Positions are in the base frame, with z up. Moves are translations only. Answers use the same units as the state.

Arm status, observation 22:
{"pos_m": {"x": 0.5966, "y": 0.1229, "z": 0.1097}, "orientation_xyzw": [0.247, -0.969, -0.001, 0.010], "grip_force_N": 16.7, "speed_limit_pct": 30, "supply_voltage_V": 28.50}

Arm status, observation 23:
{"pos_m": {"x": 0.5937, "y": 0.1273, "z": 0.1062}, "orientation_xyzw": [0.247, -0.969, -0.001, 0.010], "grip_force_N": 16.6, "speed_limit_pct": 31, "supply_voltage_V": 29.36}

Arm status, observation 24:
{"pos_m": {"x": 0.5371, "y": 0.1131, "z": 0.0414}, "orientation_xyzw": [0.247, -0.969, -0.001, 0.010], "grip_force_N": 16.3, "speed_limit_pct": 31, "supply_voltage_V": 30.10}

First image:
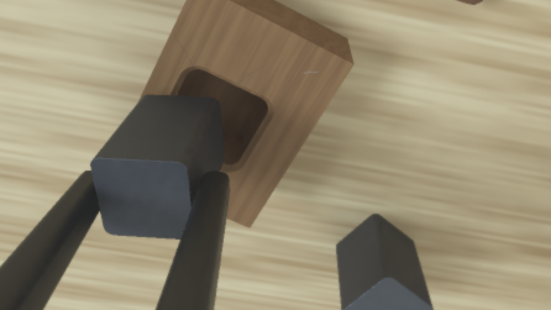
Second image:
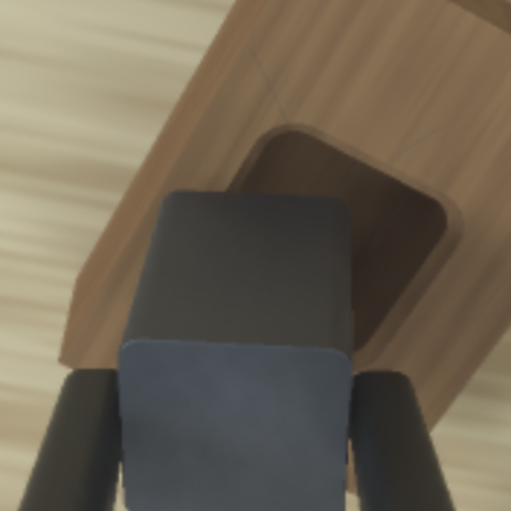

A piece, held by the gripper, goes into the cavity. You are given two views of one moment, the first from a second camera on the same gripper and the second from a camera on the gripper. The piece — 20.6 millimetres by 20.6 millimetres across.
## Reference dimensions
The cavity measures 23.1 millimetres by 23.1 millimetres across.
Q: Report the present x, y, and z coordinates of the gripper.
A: {"x": 0.5371, "y": 0.1131, "z": 0.0414}
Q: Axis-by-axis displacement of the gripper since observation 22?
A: {"x": -0.0595, "y": -0.0098, "z": -0.0683}
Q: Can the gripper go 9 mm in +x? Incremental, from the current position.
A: {"x": 0.0090, "y": 0.0000, "z": 0.0000}
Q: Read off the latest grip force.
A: 16.3 N
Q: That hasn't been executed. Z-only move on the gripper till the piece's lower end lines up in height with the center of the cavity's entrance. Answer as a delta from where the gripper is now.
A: {"x": 0.0000, "y": 0.0000, "z": -0.0023}
